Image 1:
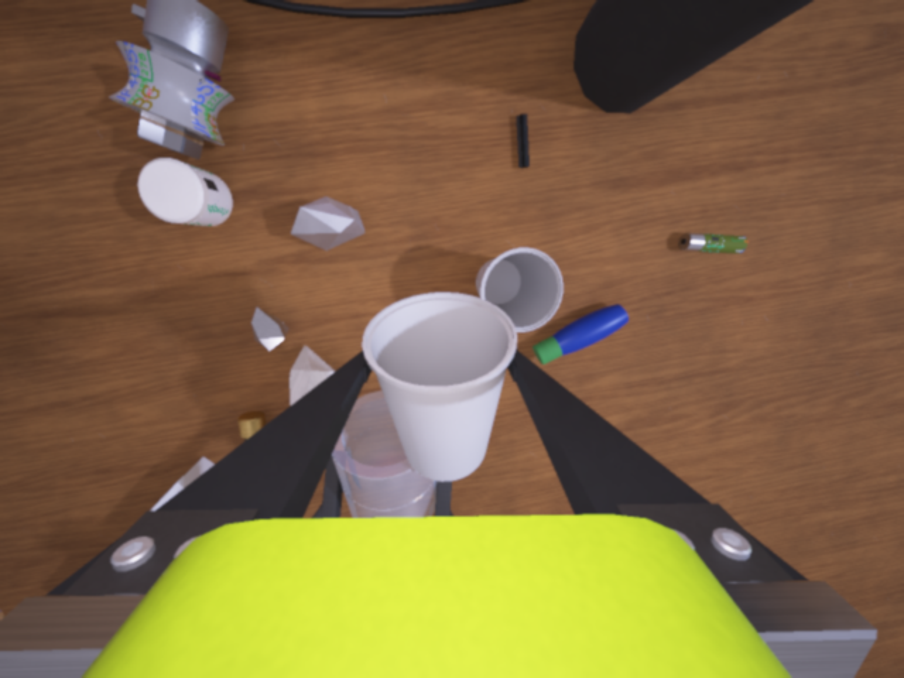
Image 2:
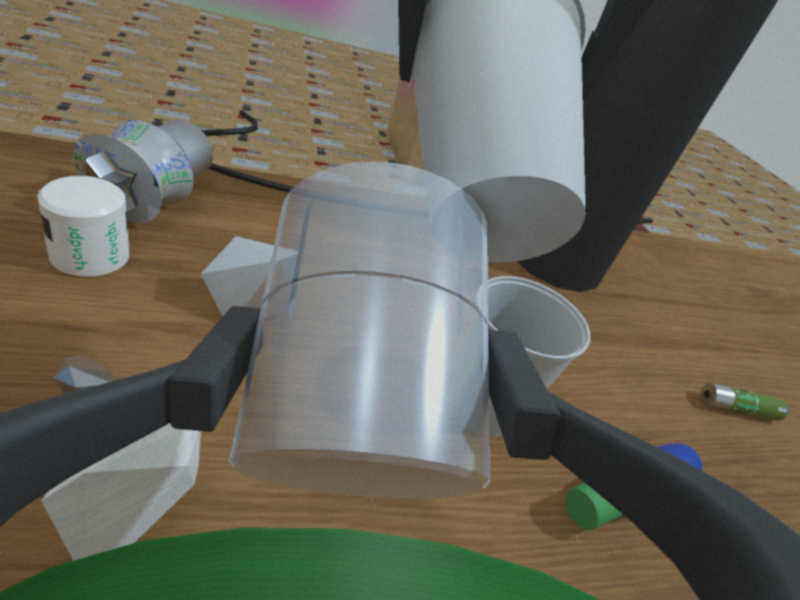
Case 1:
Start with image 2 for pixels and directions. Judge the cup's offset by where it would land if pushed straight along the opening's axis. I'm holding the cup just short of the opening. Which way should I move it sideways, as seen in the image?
Left.
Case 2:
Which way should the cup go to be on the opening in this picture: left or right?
left
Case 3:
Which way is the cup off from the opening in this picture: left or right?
right
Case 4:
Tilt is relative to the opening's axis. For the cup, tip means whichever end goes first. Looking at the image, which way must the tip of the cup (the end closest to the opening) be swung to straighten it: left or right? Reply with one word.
left
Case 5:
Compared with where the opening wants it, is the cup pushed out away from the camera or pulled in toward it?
Pulled in
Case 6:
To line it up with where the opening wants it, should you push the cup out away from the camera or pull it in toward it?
Push out
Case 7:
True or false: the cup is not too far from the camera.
True
